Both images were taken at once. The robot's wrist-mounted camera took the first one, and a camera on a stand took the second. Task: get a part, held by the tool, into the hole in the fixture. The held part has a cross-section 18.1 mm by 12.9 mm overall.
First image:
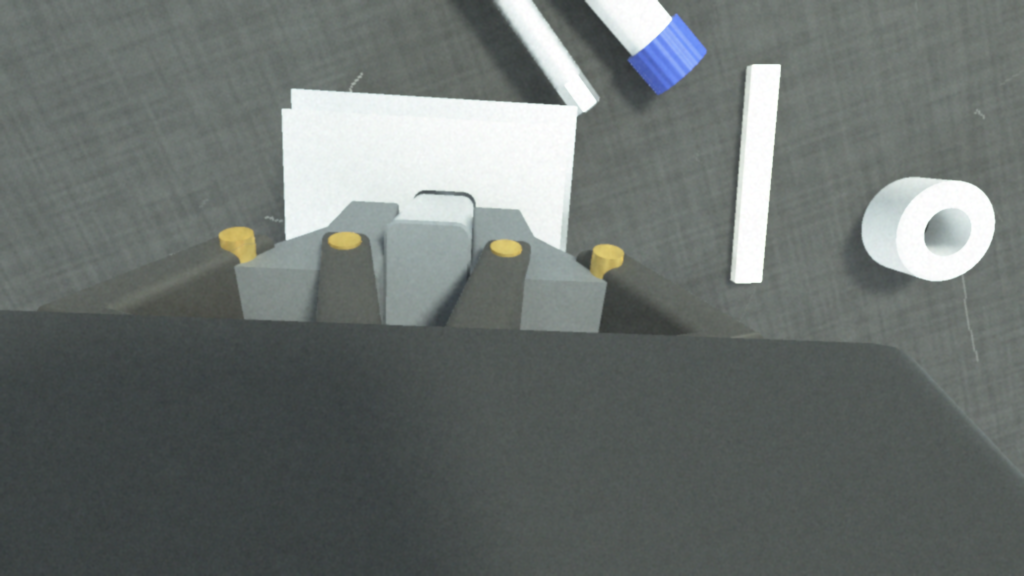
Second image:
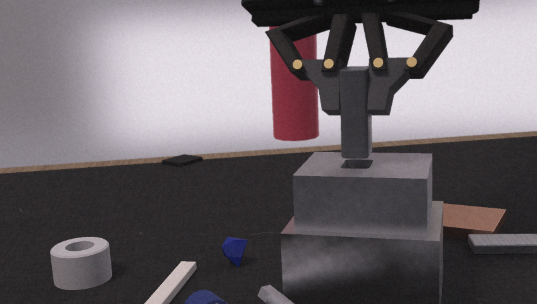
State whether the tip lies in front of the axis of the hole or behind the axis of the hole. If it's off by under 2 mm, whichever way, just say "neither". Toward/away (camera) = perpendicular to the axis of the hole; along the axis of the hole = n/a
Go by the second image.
neither
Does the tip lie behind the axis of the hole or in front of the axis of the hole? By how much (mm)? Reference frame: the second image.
0 mm
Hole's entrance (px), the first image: (443, 233)
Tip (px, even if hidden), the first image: (442, 237)
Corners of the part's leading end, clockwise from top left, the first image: (415, 195), (471, 198), (468, 276), (413, 274)
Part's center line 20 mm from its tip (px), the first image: (436, 254)
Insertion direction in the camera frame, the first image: [-0.05, -0.24, 0.97]
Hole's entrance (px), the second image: (357, 163)
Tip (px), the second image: (357, 154)
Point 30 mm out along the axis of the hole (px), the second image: (355, 102)
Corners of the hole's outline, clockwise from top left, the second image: (346, 159), (373, 159), (368, 169), (339, 168)
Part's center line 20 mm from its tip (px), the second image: (356, 113)
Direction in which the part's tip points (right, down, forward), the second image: [0.05, 0.98, 0.22]
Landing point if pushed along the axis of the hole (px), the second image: (357, 163)
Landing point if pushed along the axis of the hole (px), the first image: (443, 233)
